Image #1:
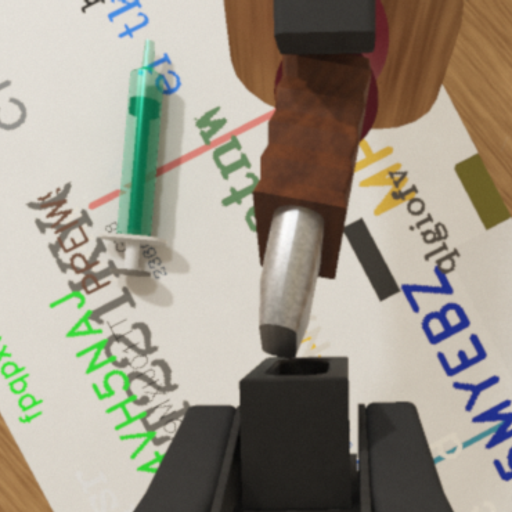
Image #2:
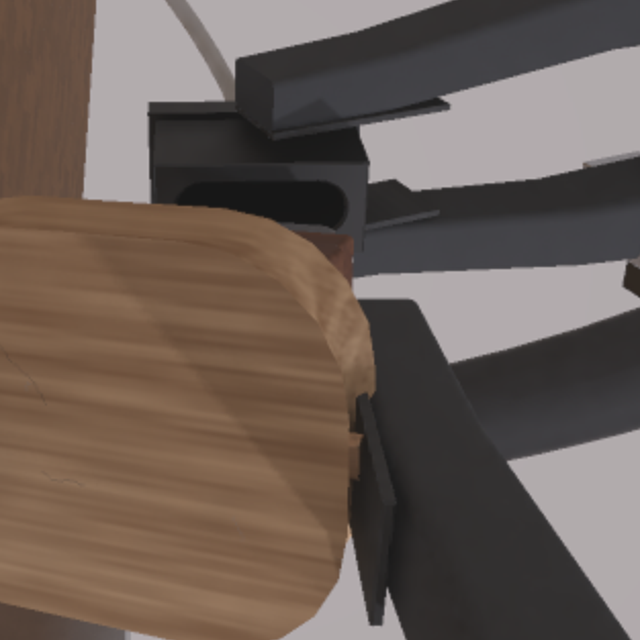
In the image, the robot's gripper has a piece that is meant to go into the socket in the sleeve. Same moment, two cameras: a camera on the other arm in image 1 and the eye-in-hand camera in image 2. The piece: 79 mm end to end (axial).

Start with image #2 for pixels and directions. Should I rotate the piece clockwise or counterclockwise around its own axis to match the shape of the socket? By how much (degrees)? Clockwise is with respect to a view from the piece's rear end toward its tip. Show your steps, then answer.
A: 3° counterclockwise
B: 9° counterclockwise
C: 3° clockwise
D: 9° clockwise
Across its tip, its midline runs from (223, 236) to (340, 245)
Matched to the socket, that would run from (223, 233) to (340, 248)
So it's rolled about 3° counterclockwise
Answer: C

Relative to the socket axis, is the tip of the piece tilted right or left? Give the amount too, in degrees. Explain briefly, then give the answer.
Tip at (280, 241)
50 mm back along its center line: (178, 344)
If it were straight, that would be at (311, 415)
The difference has a component of 119.8 px left
At about 7.54 px/mm, that's 119.8 / 7.54 = 15.9 mm
Its rear end leans asin(15.9 / 50) = 19° that way, so its tip points right
Answer: right, 19°

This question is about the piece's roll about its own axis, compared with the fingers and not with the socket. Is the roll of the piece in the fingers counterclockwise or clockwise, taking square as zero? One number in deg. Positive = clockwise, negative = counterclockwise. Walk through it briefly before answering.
Across its tip, its midline runs from (223, 236) to (340, 245)
Square in the fingers, that would run from (223, 235) to (340, 247)
So it's rolled about 1° counterclockwise
Answer: -1

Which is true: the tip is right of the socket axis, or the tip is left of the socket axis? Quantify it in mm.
right, 2.6 mm

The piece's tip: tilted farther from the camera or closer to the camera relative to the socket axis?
farther

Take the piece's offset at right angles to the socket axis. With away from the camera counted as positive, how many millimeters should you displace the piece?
-4.3 mm

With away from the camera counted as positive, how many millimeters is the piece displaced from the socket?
4.3 mm
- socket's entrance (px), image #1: (301, 365)
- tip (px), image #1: (278, 342)
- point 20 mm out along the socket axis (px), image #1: (298, 258)
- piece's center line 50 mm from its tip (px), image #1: (324, 107)
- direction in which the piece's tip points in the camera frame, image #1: [-0.16, 0.95, -0.27]
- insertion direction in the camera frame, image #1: [0.02, 1.00, 0.08]
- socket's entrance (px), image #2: (260, 210)
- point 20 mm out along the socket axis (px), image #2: (268, 264)
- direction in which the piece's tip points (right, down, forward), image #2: [0.36, -0.27, 0.89]
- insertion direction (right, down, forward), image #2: [0.01, -0.46, 0.89]
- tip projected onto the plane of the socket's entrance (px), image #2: (278, 228)
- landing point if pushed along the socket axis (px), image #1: (279, 368)

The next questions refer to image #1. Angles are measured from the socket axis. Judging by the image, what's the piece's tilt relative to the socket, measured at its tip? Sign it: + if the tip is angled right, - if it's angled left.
-12°

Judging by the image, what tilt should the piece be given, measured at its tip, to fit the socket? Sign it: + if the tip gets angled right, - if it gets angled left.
12°
